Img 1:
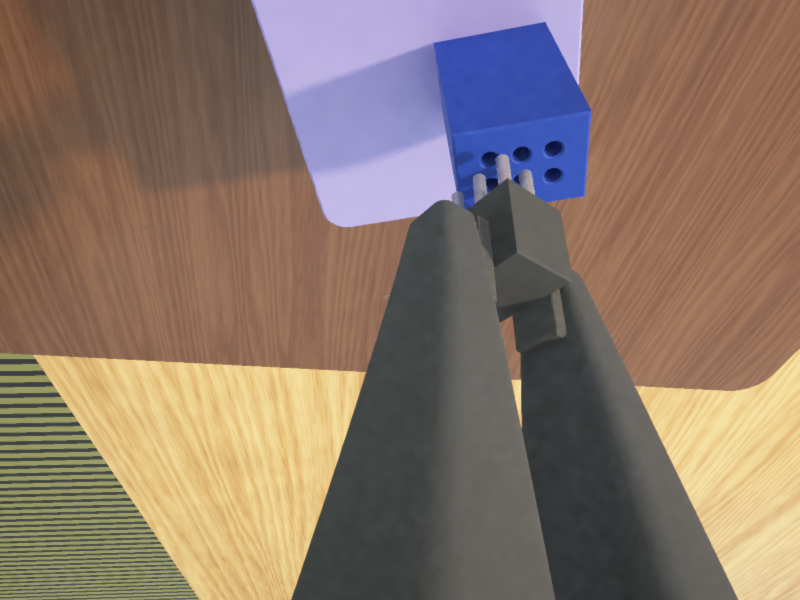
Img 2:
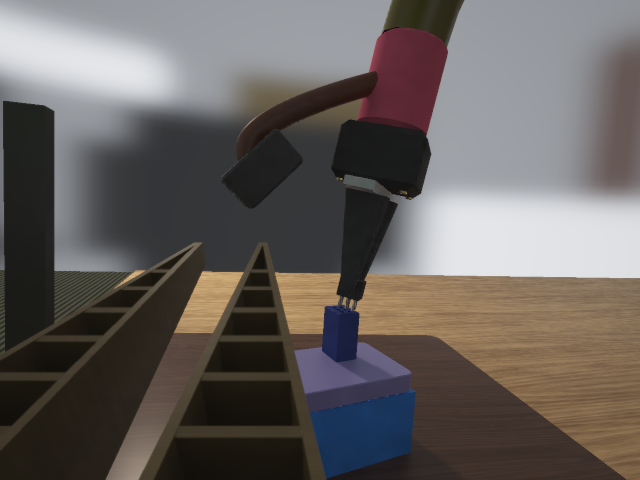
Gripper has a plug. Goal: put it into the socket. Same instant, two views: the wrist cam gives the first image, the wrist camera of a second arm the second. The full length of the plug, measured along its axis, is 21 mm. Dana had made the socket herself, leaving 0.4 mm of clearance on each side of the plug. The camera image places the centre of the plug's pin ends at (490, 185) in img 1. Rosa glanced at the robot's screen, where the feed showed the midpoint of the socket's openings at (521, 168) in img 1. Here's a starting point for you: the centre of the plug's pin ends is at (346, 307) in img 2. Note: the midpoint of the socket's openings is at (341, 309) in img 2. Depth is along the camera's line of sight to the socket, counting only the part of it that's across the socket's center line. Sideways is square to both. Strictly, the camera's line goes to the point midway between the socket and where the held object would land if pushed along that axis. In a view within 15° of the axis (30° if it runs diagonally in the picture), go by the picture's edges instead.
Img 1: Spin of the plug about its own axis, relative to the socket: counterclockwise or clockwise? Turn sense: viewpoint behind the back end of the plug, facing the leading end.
Counterclockwise
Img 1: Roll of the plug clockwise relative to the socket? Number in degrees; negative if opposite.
-43.1
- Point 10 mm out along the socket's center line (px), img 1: (533, 206)
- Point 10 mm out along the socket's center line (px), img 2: (342, 295)
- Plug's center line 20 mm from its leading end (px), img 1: (501, 287)
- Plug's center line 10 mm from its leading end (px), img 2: (349, 294)
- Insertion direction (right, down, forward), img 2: [-0.06, 0.99, 0.09]
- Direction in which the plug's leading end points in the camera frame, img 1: [0.01, -0.83, 0.55]
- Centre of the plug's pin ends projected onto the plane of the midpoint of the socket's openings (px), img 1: (488, 175)
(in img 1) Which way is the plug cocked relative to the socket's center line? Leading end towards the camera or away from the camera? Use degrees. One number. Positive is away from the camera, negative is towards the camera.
-8.0
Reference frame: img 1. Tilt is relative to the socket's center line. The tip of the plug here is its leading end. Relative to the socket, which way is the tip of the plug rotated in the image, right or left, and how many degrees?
Right, 6.0 degrees
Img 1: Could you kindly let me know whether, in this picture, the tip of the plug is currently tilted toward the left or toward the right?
The tip is tilted toward the right.
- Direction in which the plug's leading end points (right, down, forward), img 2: [-0.23, 0.97, 0.08]
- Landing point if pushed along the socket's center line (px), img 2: (346, 311)
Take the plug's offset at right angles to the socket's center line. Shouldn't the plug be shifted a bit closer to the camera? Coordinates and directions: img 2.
No
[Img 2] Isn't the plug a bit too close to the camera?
Yes
